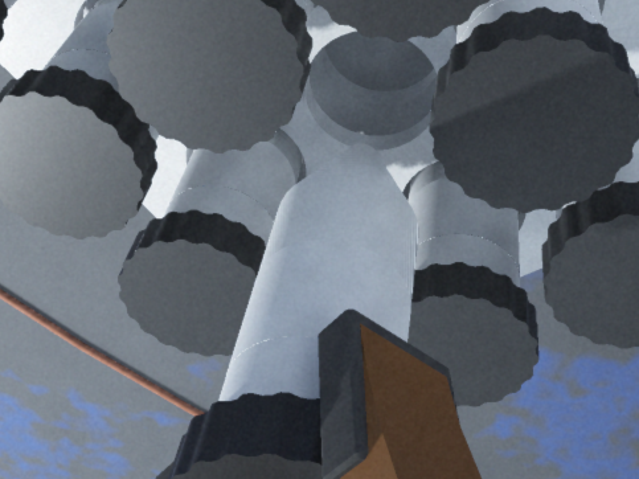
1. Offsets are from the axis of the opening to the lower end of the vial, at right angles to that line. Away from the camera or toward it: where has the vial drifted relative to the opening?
Away from it

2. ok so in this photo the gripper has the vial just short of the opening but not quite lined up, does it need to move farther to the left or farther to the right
farther to the left
